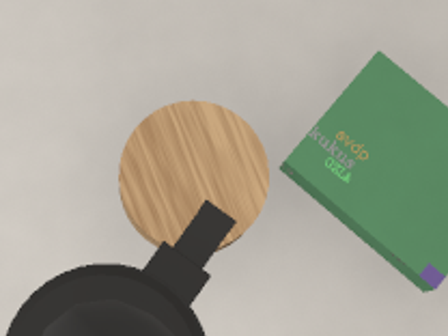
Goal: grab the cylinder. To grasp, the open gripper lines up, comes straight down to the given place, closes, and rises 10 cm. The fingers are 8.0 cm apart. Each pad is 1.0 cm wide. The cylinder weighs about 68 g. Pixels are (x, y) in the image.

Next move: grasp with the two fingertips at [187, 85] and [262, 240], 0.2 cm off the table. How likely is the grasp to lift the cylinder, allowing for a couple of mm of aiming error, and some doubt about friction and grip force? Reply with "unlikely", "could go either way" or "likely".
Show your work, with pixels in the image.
Way in: clear.
The fingers overlap it by 2.9 cm from their tips.
Width at the pads: 6.1 cm
Once gripped, the pads press on it about 20° from head-on.
Weight: about 68 g
Center of mass: [192, 179], 1.8 cm horizontally from the middle of where it's gripped
The pads can hold that.
Answer: likely
